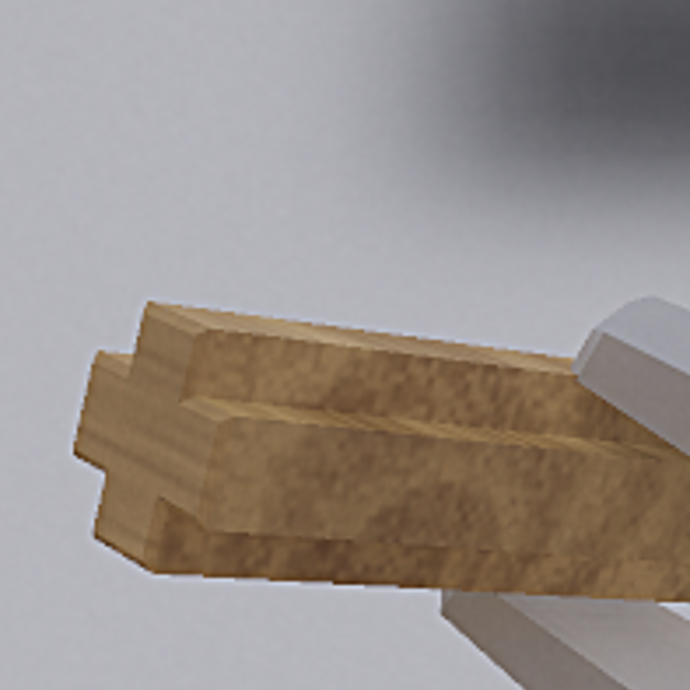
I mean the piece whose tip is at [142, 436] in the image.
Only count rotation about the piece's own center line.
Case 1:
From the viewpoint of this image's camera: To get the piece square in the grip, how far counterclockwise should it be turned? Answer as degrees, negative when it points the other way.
-19

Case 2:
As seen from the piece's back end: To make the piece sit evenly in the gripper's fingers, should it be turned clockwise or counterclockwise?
Counterclockwise

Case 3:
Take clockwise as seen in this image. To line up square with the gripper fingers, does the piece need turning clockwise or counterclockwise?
Clockwise

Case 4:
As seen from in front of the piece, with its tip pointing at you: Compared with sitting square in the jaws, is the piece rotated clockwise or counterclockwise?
Counterclockwise
